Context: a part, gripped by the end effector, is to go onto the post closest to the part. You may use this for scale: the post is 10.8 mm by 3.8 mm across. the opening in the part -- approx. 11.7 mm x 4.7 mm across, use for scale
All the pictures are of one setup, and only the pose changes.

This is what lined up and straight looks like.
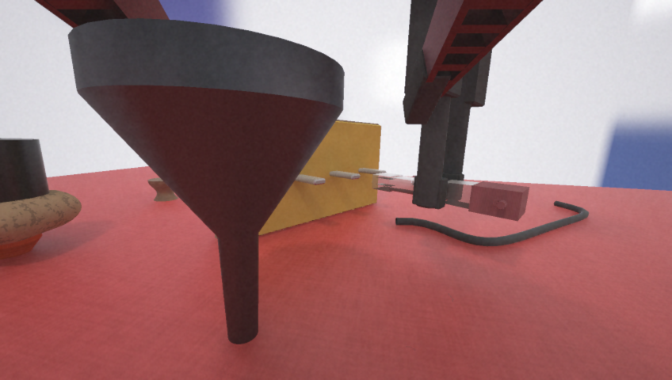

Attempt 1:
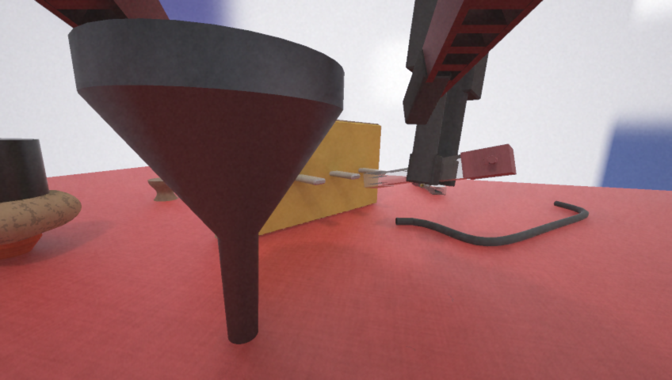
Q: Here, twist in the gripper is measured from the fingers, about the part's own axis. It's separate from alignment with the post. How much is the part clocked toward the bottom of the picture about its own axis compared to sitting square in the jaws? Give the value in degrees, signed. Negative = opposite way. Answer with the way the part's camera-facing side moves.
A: 0
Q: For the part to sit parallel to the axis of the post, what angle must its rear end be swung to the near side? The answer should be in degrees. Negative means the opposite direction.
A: +2
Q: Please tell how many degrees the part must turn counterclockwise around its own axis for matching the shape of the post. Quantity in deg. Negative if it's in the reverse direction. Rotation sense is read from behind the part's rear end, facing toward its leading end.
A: +8
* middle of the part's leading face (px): (370, 181)
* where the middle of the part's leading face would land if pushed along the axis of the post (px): (353, 178)

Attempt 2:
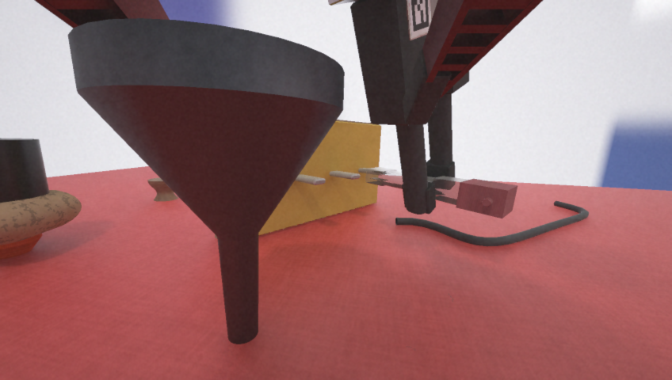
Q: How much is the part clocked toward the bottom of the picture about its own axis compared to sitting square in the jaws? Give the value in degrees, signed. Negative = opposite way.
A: -24
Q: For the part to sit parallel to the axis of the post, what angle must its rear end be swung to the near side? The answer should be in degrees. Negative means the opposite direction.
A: -1
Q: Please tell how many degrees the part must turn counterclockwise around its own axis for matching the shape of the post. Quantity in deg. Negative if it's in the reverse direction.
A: 0
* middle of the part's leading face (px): (373, 174)
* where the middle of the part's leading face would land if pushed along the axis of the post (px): (356, 172)

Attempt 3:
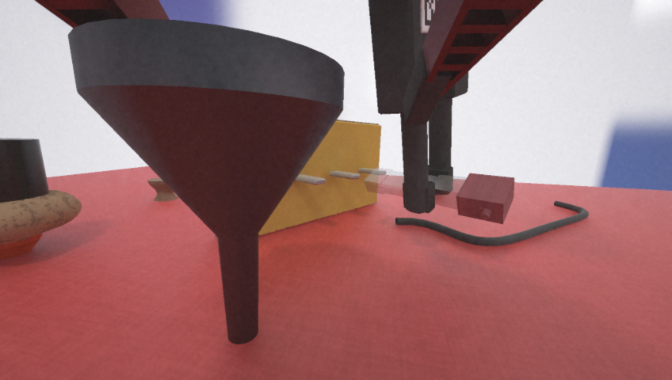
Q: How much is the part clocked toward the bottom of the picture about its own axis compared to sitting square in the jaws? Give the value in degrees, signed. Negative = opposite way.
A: +16
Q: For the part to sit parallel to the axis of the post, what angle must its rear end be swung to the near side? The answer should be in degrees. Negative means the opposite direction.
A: 0
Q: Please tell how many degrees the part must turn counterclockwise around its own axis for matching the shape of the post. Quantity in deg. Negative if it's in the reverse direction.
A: -31
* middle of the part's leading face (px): (371, 179)
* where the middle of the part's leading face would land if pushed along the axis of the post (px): (356, 176)
